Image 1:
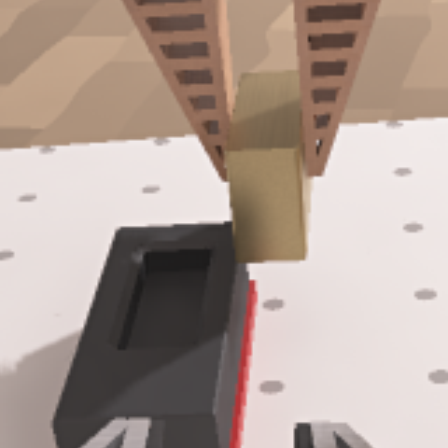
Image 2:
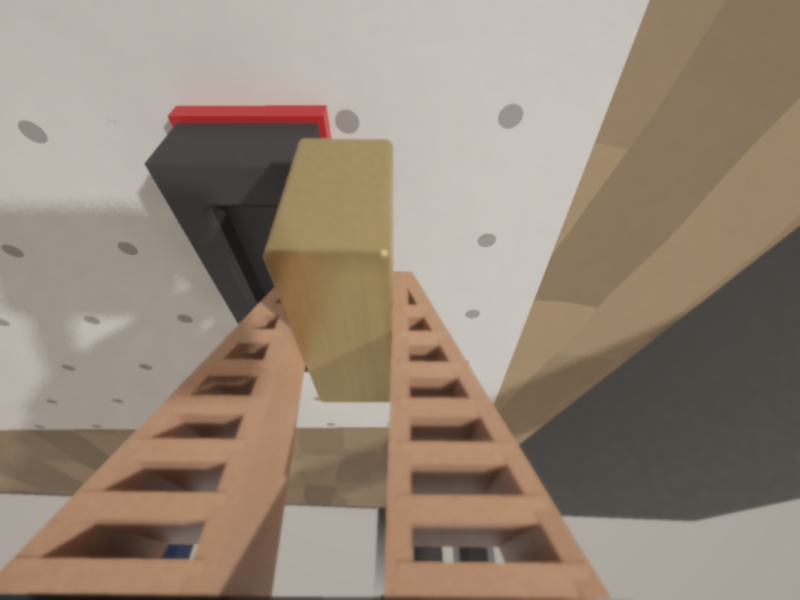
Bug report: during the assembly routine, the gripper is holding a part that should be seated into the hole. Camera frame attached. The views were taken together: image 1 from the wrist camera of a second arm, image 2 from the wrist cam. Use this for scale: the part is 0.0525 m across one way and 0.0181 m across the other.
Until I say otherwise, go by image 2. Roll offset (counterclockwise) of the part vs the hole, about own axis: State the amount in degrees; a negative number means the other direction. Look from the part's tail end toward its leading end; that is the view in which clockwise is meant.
-1

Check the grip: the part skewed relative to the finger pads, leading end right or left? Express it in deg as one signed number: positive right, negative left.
0

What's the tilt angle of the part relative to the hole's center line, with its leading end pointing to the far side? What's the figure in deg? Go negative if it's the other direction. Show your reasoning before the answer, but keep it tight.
Leading end at (356, 241)
30 mm back along its center line: (345, 348)
If it were straight, that would be at (344, 346)
The difference has a component of 1.4 px to the far side
At about 2.82 px/mm, that's 1.4 / 2.82 = 0.5 mm
Its tail end leans asin(0.5 / 30) = 1° that way, so its leading end points to the near side
Answer: -1

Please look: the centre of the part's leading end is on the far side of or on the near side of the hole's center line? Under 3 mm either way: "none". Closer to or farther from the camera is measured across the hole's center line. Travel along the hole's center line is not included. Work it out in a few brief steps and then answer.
Image 2: leading end at (356, 241), hole at (274, 282)
Image 1: leading end at (276, 215), hole at (166, 290)
Let g be the gap along the axis, d the offset away from image 2's camera, and s the offset to the right in image 2
s ≈ 19.0 mm
In image 2 it looks -15.0 mm out along the axis: 0.78 g + 0.63 d - 0.06 s = -15.0
In image 1 it looks 15.7 mm out along the axis: 0.88 g - 0.41 d - 0.23 s = 15.7
Solving: g = 8.0 mm, d = -31.9 mm
Answer: near side

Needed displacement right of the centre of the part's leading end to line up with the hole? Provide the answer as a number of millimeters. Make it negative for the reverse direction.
-19.0

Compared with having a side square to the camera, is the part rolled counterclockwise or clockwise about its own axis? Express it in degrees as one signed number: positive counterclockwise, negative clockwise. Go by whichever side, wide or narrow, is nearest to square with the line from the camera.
9

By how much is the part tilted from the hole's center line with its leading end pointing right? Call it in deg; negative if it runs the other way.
-1
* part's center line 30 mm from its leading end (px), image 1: (267, 108)
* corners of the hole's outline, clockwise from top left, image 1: (143, 245), (211, 241), (193, 341), (114, 345)
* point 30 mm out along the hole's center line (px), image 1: (150, 181)
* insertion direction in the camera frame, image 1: [0.08, 0.81, 0.58]
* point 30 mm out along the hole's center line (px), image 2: (248, 369)
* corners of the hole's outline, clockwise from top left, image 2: (207, 211), (283, 211), (319, 331), (267, 331)
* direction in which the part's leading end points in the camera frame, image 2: [0.00, -0.79, 0.62]
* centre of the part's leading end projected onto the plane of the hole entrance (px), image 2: (359, 220)
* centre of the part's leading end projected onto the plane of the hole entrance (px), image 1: (278, 242)

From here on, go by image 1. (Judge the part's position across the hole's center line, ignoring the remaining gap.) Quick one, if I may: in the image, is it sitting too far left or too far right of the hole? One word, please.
right

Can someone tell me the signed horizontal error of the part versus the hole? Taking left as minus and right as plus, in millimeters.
+31.1 mm
